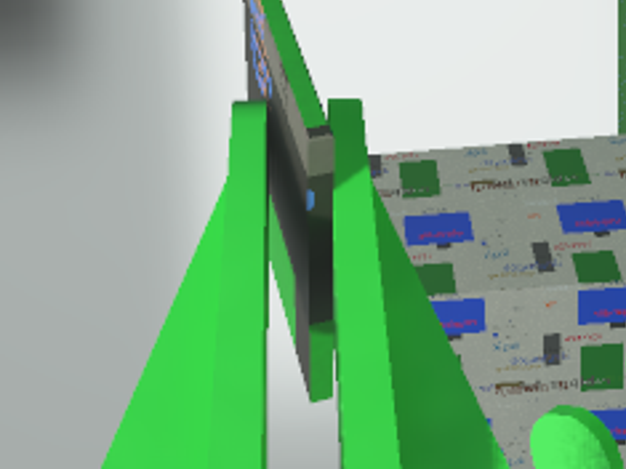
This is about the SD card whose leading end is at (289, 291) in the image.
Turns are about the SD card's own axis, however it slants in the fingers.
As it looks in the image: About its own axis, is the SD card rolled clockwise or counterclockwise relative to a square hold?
Counterclockwise
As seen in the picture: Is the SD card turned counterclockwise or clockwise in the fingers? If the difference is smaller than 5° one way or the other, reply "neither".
Counterclockwise
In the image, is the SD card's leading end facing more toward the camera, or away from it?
Away
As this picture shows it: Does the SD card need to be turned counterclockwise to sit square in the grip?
No
